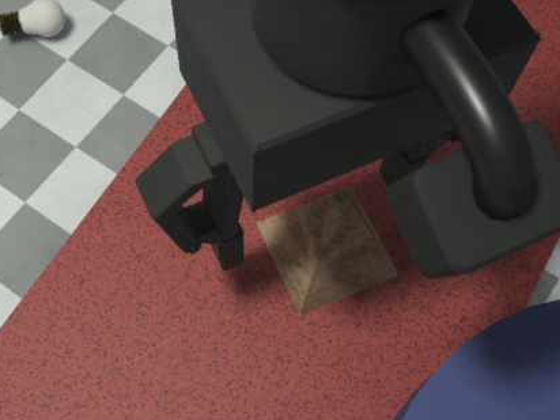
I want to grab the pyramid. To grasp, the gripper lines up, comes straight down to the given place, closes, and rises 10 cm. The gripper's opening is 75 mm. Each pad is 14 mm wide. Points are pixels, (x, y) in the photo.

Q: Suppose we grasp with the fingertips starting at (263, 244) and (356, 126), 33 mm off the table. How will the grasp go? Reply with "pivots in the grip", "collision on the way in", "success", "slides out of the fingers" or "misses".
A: slides out of the fingers
